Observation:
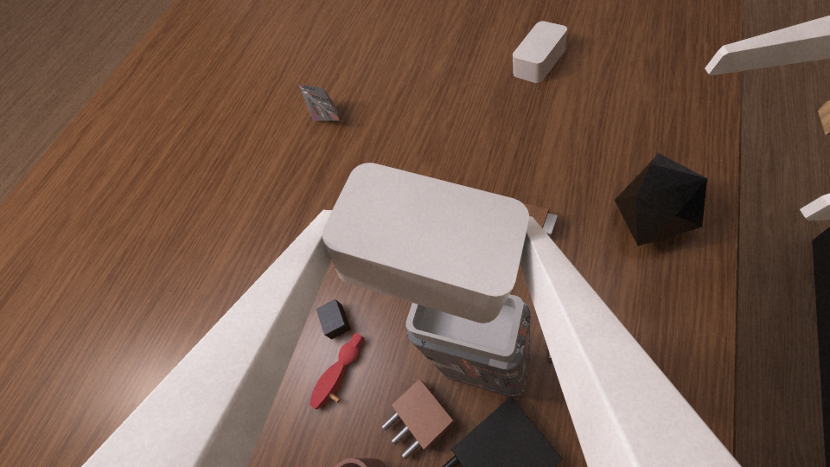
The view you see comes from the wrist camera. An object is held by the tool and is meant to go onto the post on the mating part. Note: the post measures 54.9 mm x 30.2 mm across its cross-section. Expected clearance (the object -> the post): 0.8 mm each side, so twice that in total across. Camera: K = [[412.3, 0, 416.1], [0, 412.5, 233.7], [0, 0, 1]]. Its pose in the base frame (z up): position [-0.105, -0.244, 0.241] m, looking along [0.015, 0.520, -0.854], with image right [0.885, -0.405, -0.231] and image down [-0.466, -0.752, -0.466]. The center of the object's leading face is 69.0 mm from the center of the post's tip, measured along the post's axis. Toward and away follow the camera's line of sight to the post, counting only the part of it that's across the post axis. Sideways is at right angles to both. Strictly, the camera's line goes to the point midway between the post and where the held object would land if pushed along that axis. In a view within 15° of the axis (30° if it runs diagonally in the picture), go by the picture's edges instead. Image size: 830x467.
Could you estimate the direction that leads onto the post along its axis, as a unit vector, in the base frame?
[0.00, 0.00, -1.00]
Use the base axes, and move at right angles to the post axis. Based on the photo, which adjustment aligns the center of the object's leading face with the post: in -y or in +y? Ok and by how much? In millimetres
0.8 mm -y
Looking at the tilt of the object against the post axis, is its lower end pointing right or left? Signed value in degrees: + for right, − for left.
-12.3
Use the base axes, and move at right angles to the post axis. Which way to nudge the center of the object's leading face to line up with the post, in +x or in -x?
+x
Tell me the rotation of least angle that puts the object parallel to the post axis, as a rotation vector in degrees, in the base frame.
[-5, -12, 0]
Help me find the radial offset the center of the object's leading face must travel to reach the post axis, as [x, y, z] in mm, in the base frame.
[4.3, -0.8, 0.0]
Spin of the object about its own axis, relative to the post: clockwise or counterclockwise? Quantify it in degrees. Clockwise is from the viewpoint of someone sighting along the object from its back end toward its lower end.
0.2° counterclockwise
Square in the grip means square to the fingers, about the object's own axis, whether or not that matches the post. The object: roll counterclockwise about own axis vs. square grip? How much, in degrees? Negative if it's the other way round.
-15.4
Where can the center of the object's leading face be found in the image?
(425, 259)
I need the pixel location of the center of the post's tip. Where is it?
(463, 313)
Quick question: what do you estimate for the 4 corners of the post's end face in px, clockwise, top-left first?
(421, 275), (525, 297), (512, 358), (403, 329)
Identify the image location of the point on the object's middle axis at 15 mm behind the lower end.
(426, 239)
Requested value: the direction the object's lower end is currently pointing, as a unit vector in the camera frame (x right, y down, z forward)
[0.00, 0.49, 0.87]
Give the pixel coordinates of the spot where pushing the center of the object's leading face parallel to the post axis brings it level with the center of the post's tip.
(454, 316)
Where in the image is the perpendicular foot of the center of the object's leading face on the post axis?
(437, 255)
